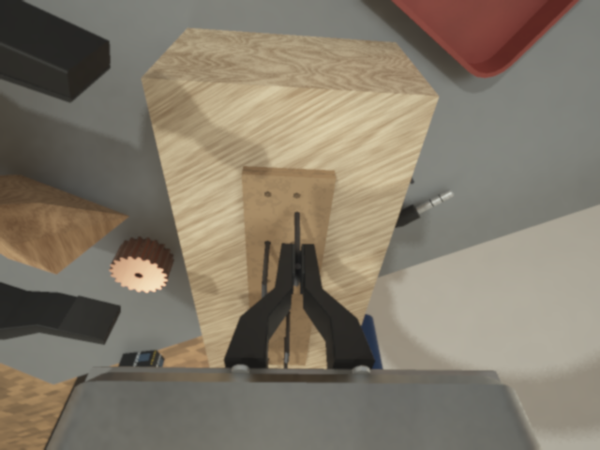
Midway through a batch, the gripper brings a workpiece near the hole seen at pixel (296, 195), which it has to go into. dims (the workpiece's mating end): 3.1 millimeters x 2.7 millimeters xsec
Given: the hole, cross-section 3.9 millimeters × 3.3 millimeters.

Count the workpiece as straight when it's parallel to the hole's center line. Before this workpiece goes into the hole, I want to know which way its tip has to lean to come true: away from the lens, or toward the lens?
Away from the lens
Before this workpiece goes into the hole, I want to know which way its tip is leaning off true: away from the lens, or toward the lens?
Toward the lens
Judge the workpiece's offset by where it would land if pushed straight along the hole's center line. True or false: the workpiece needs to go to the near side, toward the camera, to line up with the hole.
True
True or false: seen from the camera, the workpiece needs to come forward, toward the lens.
True
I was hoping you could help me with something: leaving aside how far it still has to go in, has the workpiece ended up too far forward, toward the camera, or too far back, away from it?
back
